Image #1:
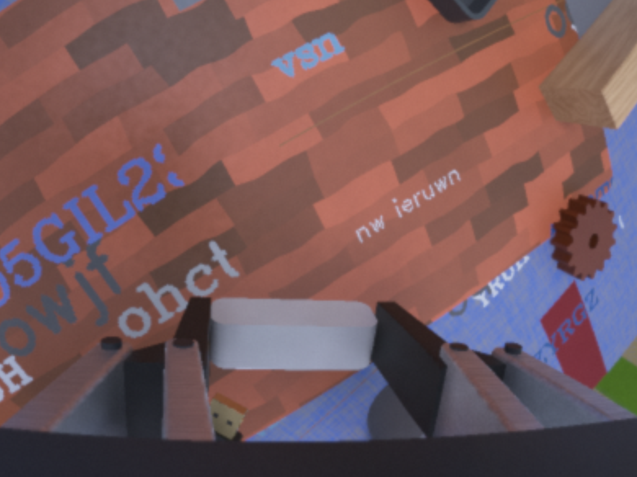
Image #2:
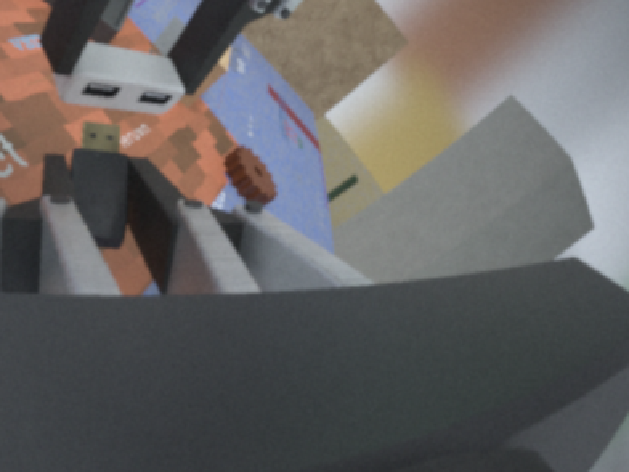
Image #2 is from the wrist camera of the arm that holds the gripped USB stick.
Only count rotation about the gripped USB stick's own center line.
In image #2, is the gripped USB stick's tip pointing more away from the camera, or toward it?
Away
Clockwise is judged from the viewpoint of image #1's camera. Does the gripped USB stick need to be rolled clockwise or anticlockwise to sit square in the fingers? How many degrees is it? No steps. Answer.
0°
